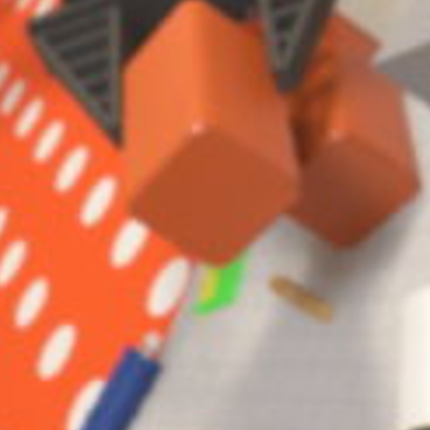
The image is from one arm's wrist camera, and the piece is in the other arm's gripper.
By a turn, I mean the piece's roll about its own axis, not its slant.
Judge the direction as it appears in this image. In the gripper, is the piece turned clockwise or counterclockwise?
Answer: counterclockwise
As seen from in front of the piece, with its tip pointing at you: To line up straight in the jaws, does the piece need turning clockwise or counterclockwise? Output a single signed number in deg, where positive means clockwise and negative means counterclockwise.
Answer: 31
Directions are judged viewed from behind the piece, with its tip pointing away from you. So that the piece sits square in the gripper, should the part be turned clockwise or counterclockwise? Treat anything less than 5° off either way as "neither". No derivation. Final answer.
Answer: counterclockwise
